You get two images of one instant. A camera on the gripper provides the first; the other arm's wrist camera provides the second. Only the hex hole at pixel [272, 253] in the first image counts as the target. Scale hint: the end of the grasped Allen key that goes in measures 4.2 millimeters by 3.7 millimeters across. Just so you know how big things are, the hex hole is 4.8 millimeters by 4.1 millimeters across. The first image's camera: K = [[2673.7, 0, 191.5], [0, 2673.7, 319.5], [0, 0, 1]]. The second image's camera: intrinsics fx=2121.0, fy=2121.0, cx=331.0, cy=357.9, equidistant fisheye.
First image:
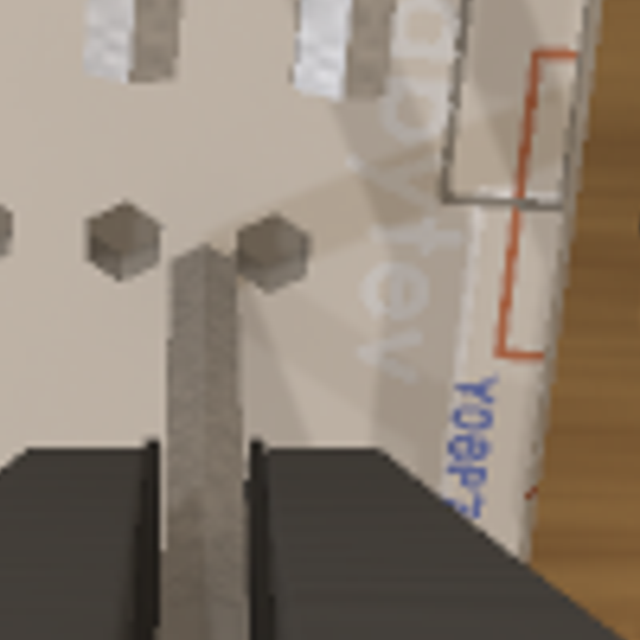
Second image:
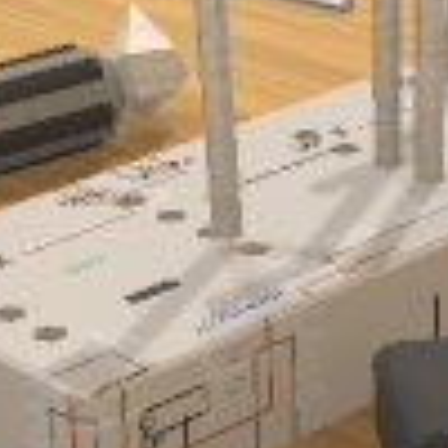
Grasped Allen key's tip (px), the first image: (203, 277)
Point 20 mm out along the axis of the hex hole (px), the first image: (281, 379)
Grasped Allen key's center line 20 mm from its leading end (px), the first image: (203, 427)
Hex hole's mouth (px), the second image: (254, 249)
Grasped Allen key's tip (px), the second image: (227, 235)
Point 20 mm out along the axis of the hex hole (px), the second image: (249, 108)
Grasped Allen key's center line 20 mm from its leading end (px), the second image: (217, 97)
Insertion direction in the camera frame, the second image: [0.01, 0.89, 0.45]
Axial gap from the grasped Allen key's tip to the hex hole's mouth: 1 mm
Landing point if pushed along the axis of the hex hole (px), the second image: (228, 244)
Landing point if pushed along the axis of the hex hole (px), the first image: (203, 269)

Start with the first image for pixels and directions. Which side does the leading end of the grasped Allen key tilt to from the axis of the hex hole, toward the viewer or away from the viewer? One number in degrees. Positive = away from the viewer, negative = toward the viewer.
-3

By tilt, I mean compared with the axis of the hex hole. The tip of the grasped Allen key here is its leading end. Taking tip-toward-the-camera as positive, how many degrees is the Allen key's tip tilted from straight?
3 degrees

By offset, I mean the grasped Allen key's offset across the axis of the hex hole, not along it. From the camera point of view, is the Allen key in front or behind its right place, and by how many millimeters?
Behind, 1 mm

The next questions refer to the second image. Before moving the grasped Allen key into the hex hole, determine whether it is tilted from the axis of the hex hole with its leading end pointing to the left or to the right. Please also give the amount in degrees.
2° right

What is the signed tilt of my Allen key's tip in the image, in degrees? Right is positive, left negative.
2°
